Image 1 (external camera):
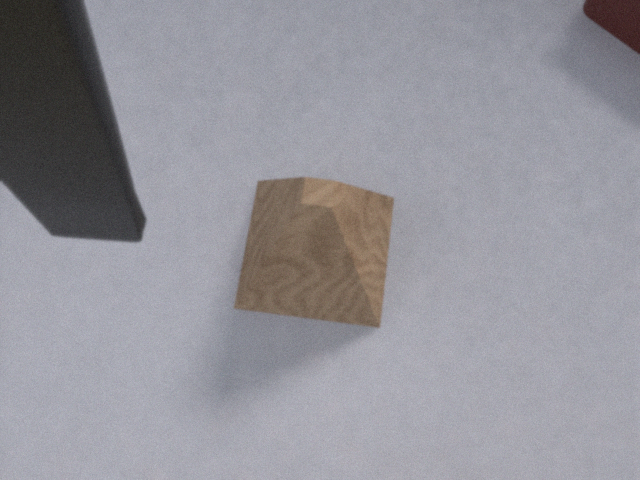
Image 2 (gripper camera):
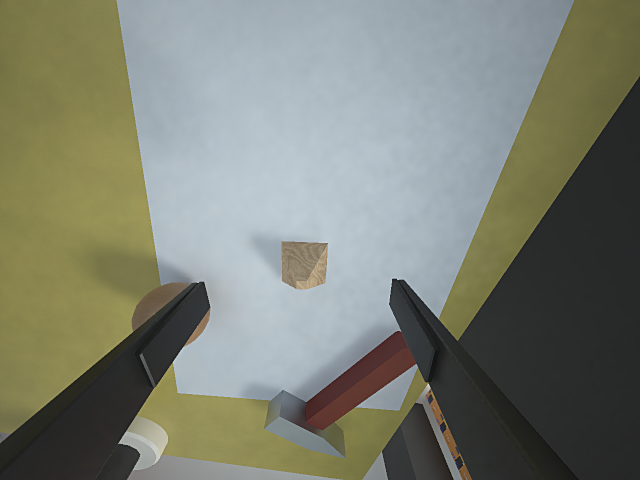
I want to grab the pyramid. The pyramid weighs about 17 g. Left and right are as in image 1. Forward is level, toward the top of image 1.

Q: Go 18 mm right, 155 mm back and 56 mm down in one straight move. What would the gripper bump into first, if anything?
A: Nothing
